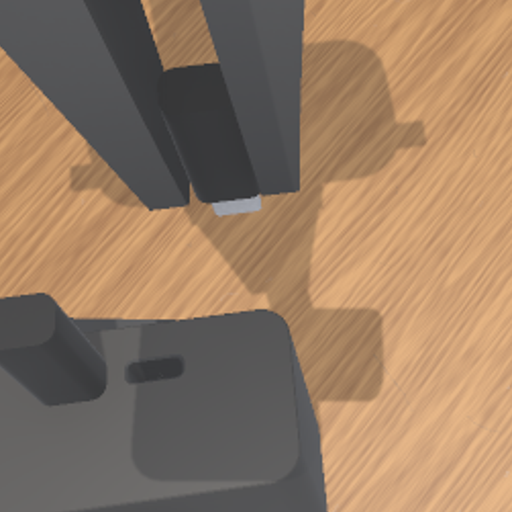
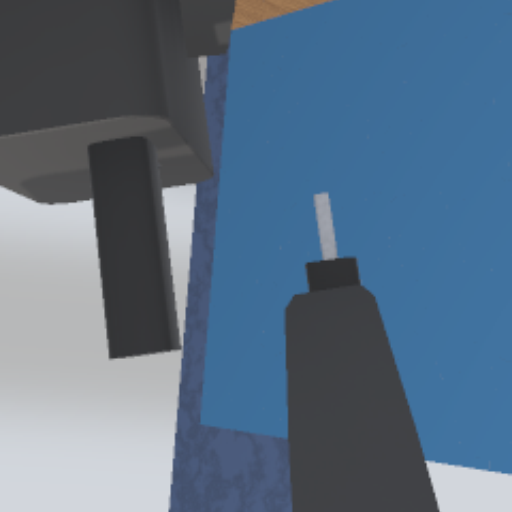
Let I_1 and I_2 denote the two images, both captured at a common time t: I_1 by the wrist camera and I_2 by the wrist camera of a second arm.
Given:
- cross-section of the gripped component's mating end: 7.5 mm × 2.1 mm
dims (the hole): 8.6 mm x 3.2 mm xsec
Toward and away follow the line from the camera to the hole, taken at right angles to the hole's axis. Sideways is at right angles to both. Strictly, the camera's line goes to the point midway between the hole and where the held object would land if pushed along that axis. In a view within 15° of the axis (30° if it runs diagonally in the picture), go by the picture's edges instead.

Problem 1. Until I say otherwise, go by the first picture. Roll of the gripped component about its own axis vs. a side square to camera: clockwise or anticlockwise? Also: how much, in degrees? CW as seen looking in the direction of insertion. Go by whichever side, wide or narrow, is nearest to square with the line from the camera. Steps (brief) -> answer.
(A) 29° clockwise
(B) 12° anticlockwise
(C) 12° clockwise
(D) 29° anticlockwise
Across its tip, its midline runs from (215, 210) to (261, 204)
Square to the camera, that would run from (216, 215) to (260, 200)
So it's rolled about 12° clockwise
So: C

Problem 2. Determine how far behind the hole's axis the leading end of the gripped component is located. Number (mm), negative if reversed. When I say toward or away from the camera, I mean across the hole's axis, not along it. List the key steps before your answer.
The first picture: tip at (238, 207), hole at (154, 368)
The second picture: tip at (321, 197), hole at (142, 164)
Let g be the gap along the axis, d the offset away from the first picture's camera, and s the offset to the right in the first picture
s ≈ 22.6 mm
In the first picture it looks 13.1 mm out along the axis: 0.39 g + 0.9 d - 0.17 s = 13.1
In the second picture it looks 7.9 mm out along the axis: 0.98 g - 0.1 d + 0.17 s = 7.9
Solving: g = 5.8 mm, d = 16.3 mm
So: 16.3

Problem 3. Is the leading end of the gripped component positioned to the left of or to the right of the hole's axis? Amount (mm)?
22.6 mm right
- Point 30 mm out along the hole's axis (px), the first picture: (100, 294)
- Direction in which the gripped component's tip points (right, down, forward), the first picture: [0.02, 0.46, 0.89]
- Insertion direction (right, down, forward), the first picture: [0.02, 0.47, 0.88]
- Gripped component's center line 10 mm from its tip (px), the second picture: (331, 265)
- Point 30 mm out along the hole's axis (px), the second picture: (170, 393)
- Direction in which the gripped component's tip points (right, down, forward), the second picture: [-0.13, -0.96, 0.24]
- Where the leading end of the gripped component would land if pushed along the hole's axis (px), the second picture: (315, 158)
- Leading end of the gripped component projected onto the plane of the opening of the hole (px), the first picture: (243, 224)

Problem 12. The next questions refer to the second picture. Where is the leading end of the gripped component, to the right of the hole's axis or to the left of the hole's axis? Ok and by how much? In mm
24.3 mm right

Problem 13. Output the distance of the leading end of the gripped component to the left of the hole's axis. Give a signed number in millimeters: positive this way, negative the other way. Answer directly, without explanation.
-24.3
